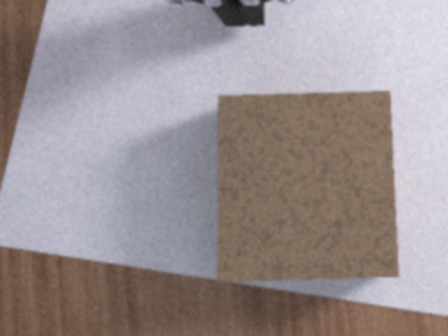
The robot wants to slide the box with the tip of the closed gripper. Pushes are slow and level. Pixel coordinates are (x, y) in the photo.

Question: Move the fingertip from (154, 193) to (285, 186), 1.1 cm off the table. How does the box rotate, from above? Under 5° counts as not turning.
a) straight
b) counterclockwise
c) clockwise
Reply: a
